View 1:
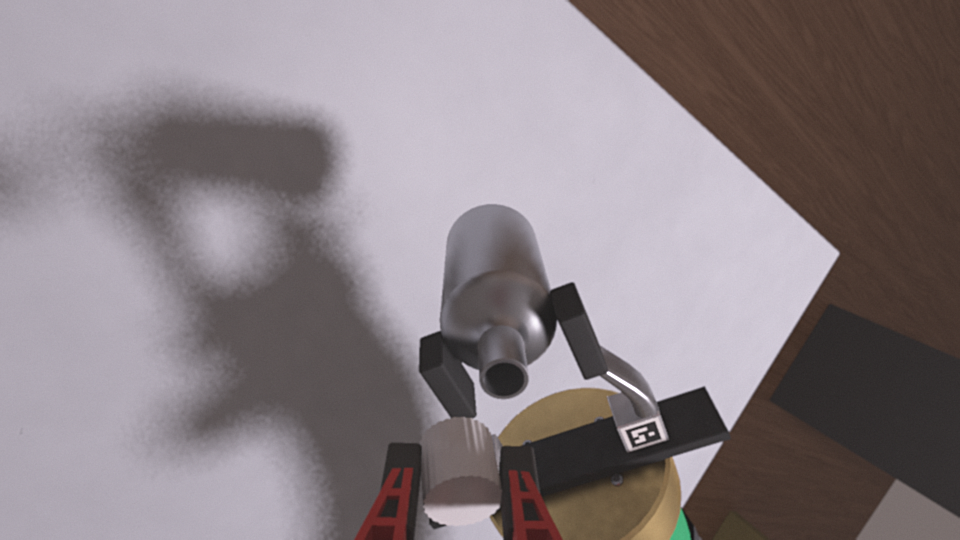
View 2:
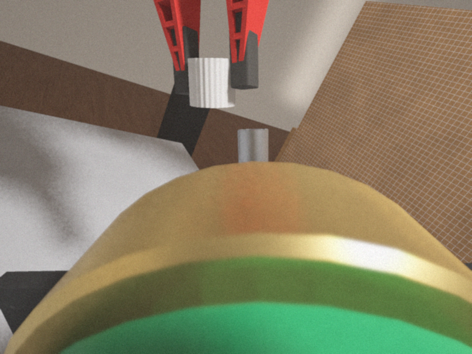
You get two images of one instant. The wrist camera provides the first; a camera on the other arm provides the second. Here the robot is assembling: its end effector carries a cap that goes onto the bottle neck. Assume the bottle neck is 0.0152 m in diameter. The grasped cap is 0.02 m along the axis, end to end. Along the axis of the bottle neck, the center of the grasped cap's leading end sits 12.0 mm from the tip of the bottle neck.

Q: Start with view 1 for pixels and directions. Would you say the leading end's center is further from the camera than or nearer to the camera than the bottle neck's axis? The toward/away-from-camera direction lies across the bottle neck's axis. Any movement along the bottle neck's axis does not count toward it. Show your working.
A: View 1: leading end at [456, 442], bottle neck at [504, 379]
View 2: leading end at [212, 105], bottle neck at [252, 129]
Let g be the gap along the axis, d the offset away from view 1's camera, and s the offset to the right in view 1
s ≈ -14.8 mm
In view 1 it looks 16.7 mm out along the axis: 0.59 g + 0.81 d + 0.06 s = 16.7
In view 2 it looks 11.8 mm out along the axis: 1.0 g - 0.03 d - 0.01 s = 11.8
Solving: g = 12.0 mm, d = 12.9 mm
=> further

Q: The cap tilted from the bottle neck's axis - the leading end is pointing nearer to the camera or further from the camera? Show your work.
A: If it were straight, the cap would be seen about 42° from end-on
It's seen about 50° from end-on
Its rear end leans 50 - 42 = 8° further from the camera, so its leading end points nearer to the camera
=> nearer

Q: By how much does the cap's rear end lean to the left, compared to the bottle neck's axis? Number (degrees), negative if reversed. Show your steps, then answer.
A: Leading end at [456, 442]
10 mm back along its center line: [459, 470]
If it were straight, that would be at [455, 467]
The difference has a component of 4.0 px to the right
At about 3.6 px/mm, that's 4.0 / 3.6 = 1.1 mm
Its rear end leans asin(1.1 / 10) = 6° that way, so its leading end points to the left
=> -6
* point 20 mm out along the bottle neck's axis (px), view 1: [508, 423]
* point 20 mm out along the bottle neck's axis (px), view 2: [252, 87]
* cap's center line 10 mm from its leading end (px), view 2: [212, 82]
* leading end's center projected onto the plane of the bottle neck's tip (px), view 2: [214, 130]
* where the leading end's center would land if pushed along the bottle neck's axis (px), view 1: [456, 415]
